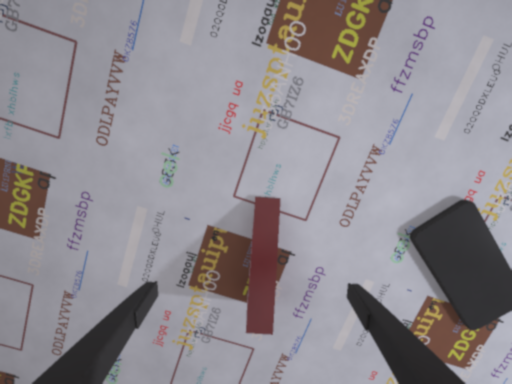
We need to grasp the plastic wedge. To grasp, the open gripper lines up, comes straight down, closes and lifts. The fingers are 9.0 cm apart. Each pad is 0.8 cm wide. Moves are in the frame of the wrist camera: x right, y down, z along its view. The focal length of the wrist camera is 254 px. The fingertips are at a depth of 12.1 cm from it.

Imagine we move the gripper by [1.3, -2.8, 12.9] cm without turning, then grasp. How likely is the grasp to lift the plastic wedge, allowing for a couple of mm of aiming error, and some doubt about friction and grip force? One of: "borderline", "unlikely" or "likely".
borderline

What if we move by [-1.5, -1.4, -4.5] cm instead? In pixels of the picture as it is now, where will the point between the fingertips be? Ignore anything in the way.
[201, 298]

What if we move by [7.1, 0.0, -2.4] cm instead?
[438, 313]
